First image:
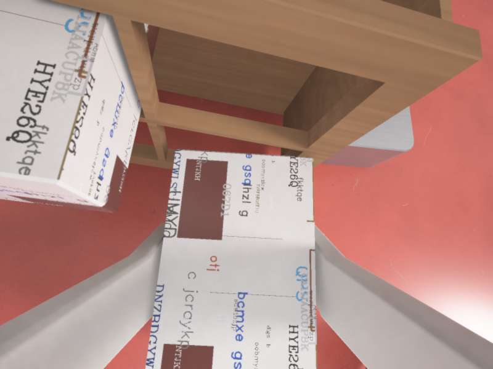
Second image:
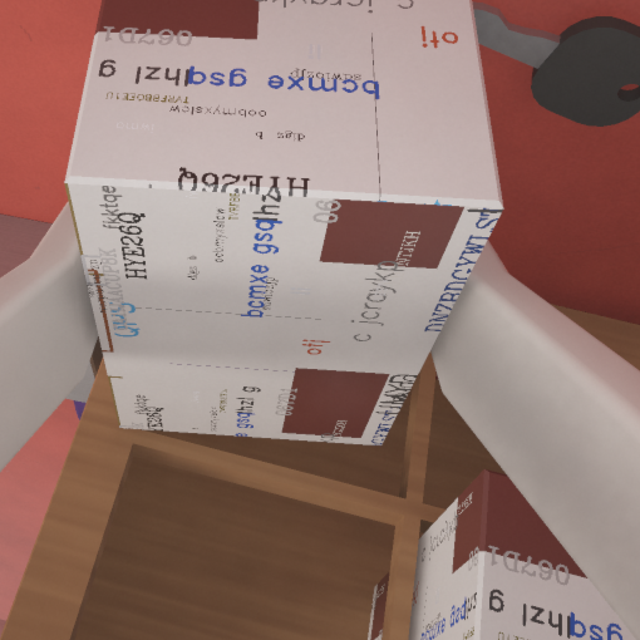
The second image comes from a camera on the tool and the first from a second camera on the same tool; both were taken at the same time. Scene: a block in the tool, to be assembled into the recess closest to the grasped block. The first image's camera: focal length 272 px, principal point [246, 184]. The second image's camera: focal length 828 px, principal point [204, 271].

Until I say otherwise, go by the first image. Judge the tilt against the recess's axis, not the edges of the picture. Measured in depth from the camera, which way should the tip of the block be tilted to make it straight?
Toward the camera
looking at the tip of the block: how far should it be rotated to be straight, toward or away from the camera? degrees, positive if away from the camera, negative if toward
-2°
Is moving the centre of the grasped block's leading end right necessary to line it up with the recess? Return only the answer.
No
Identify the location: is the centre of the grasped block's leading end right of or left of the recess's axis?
Right
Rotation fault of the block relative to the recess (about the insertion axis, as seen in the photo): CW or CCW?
CCW
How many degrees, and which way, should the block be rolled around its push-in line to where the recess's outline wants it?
10° clockwise.
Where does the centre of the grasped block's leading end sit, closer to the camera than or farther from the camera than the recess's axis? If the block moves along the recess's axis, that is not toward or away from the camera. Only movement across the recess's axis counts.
Farther
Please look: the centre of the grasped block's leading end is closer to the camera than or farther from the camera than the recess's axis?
Farther
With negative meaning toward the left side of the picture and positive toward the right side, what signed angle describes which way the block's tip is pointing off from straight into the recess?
-3°
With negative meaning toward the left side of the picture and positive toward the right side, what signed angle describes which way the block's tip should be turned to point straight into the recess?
+3°
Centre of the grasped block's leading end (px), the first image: [243, 169]
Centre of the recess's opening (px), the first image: [225, 157]
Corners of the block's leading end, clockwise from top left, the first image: [177, 149], [311, 157], [291, 185], [193, 179]
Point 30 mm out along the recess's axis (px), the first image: [217, 222]
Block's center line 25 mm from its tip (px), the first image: [240, 223]
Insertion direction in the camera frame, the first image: [0.10, -0.96, 0.25]
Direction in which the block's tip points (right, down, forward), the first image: [0.05, -0.96, 0.29]
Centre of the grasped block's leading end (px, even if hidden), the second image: [253, 350]
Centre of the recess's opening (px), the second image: [289, 372]
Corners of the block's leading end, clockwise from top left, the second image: [143, 267], [370, 281], [377, 443], [123, 426]
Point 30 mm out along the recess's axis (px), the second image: [311, 300]
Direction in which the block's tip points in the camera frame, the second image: [0.00, 0.53, 0.85]
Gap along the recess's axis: 4.5 mm
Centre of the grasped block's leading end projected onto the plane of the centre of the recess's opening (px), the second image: [251, 359]
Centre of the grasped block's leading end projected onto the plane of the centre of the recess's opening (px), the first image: [244, 160]
